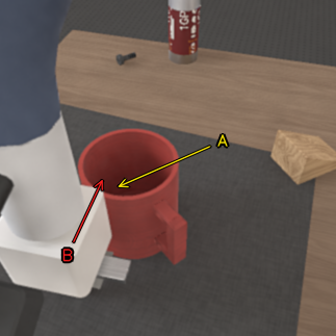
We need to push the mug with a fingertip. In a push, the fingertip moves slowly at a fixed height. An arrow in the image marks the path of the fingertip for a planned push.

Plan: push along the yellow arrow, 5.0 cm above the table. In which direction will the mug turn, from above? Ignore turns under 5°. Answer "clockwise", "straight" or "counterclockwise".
counterclockwise
